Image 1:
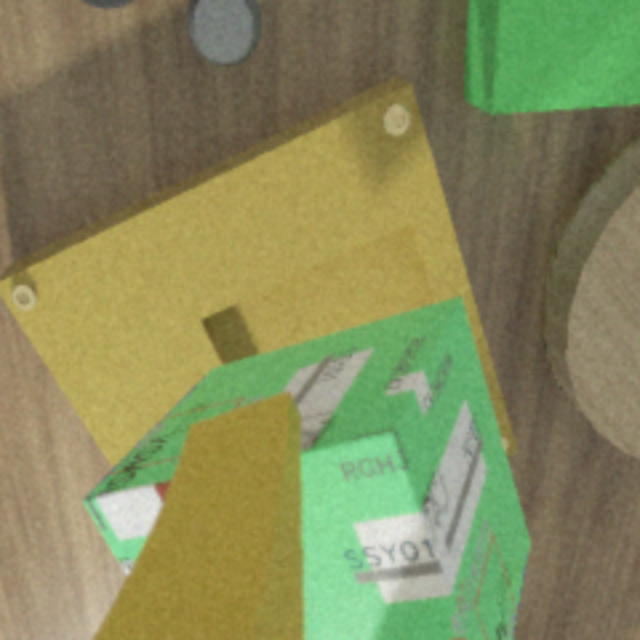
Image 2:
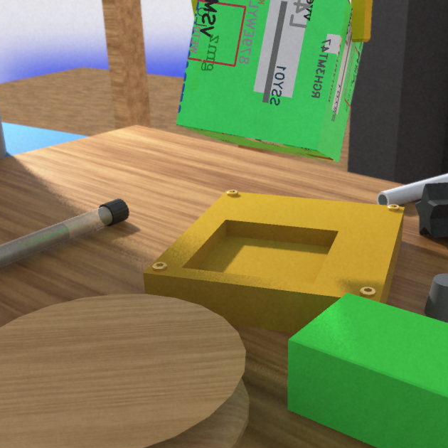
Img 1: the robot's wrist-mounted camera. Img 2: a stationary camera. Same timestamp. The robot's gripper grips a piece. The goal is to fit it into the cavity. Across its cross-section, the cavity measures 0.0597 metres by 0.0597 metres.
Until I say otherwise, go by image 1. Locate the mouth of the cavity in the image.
(345, 374)
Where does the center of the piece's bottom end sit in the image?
(373, 455)
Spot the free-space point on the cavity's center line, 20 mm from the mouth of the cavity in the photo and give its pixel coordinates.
(353, 404)
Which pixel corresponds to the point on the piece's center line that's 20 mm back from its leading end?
(349, 500)
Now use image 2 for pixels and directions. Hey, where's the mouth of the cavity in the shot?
(265, 248)
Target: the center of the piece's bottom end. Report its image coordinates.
(263, 145)
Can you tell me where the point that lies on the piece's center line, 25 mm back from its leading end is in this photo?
(274, 87)
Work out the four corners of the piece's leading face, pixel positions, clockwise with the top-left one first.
(175, 125), (316, 151), (338, 163), (221, 141)
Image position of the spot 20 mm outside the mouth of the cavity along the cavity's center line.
(264, 208)
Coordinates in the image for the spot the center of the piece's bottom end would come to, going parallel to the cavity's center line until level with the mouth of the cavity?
(264, 249)
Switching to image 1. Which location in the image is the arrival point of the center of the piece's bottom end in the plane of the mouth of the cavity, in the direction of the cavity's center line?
(350, 372)
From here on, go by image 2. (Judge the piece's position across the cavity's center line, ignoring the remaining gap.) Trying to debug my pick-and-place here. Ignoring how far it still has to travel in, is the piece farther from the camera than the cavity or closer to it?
Closer
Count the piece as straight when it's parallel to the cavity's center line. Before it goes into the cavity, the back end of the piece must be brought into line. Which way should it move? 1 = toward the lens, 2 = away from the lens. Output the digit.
1
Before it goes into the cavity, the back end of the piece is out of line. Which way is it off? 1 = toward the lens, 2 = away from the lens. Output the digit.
2
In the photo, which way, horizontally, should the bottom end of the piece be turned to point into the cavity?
Right
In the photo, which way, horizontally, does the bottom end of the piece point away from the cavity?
Left
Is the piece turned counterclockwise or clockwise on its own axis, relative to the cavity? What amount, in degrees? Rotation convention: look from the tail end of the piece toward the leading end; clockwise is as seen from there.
1° clockwise
